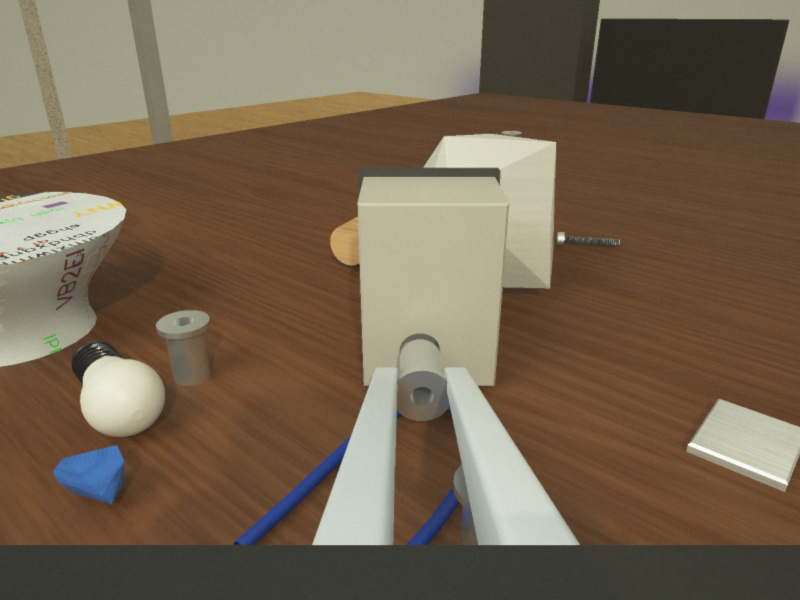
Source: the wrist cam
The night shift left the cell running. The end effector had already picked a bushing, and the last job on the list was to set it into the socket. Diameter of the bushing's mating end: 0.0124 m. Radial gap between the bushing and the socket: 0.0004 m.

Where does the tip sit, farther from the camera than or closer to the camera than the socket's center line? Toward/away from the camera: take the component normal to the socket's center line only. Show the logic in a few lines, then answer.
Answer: Tip at x=420, y=357, socket at x=419, y=351
Gap along the axis ≈ 6.5 mm
Pushed straight in, it lands at x=419, y=346
Its miss has a component of 5.0 px closer to the camera
Scale that way ≈ 2.73 px/mm
Offset = 5.0 / 2.73 = 1.8 mm
Answer: closer

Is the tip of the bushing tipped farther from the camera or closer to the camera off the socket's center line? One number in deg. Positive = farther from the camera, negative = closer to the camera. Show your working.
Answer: Tip at x=420, y=357
20 mm back along its center line: x=421, y=394
If it were straight, that would be at x=421, y=394
The difference has a component of 0.0 px farther from the camera
At about 3.0 px/mm, that's 0.0 / 3.0 = 0.0 mm
Its back end leans asin(0.0 / 20) = 0° that way
Answer: 0
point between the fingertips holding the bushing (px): x=420, y=373
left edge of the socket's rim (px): x=399, y=352
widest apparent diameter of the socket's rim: 41 px
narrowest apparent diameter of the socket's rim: 35 px
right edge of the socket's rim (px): x=440, y=350
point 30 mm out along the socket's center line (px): x=422, y=406
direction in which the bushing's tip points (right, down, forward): [0.00, -0.44, 0.90]
